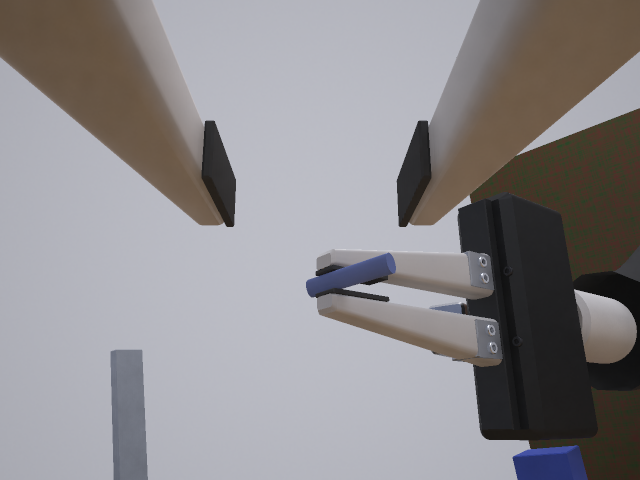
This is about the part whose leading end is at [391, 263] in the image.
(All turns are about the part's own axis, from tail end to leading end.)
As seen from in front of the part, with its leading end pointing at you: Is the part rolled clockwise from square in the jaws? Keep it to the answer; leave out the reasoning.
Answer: No

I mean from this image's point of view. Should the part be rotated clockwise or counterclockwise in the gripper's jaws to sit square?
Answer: Clockwise

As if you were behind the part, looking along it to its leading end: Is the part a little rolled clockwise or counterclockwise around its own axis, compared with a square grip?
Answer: Clockwise
